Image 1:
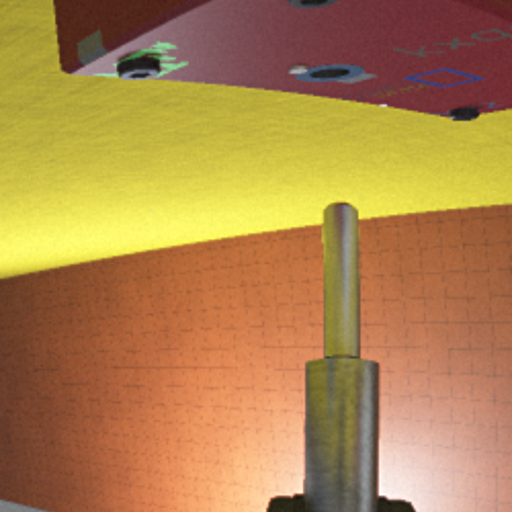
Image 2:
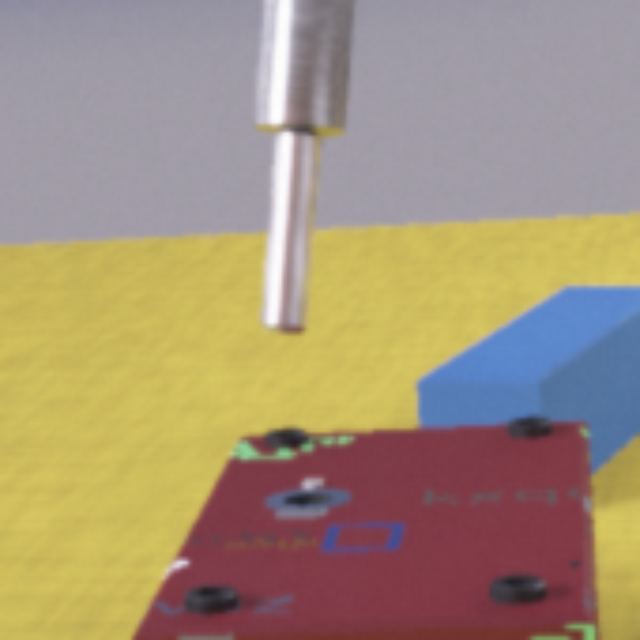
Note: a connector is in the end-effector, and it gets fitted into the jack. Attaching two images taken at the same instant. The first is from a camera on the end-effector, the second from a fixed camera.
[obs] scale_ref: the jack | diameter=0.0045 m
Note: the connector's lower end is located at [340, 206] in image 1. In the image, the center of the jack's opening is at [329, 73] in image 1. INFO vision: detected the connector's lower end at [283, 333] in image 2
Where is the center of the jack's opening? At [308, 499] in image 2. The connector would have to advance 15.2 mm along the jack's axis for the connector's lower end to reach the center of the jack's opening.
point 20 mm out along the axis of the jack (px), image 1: [349, 247]
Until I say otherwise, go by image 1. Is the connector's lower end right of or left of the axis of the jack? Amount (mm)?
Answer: 0.6 mm left
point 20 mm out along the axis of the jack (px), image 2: [292, 278]
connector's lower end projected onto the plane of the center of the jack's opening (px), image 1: [324, 75]
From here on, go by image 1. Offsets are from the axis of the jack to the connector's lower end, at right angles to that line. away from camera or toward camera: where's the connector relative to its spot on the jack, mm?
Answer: away from camera, 1.0 mm
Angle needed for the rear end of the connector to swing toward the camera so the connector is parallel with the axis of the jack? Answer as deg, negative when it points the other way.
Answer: -16
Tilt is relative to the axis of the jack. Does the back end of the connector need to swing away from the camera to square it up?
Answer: Yes
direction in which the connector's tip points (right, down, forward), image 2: [-0.08, 1.00, -0.04]
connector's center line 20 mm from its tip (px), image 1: [342, 382]
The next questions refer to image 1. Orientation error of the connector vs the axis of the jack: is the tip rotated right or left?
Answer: right
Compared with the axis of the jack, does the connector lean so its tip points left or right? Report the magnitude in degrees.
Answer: 4 degrees right
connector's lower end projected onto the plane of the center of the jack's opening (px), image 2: [295, 501]
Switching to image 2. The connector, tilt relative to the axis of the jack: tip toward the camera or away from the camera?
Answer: toward
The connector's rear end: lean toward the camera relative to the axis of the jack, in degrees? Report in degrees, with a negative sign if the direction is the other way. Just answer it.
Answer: -14
